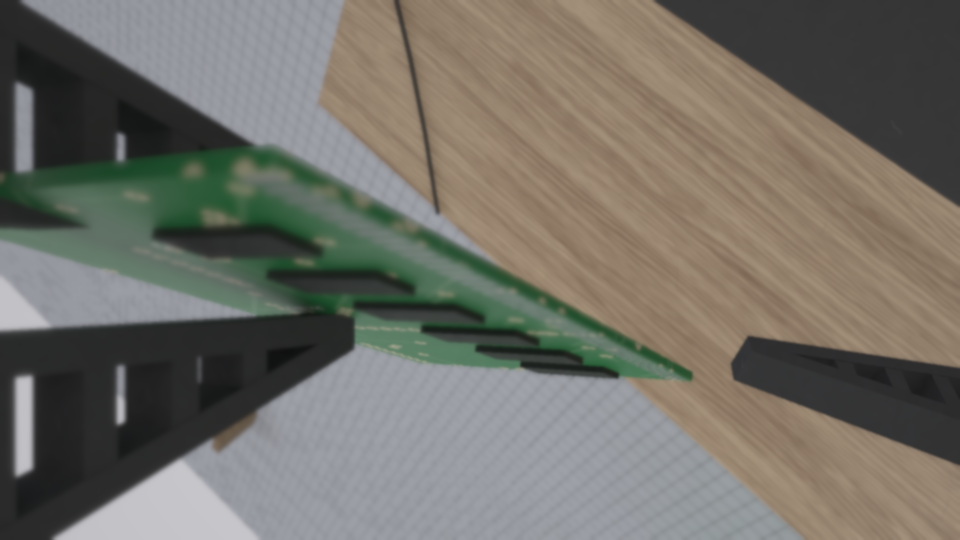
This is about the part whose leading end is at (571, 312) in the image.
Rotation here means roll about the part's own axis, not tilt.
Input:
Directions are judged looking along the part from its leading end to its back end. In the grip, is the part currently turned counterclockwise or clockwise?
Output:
clockwise
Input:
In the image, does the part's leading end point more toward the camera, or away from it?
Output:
toward
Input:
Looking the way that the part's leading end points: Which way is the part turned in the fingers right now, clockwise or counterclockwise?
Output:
counterclockwise
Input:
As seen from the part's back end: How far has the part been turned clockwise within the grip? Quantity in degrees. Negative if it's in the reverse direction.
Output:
-15
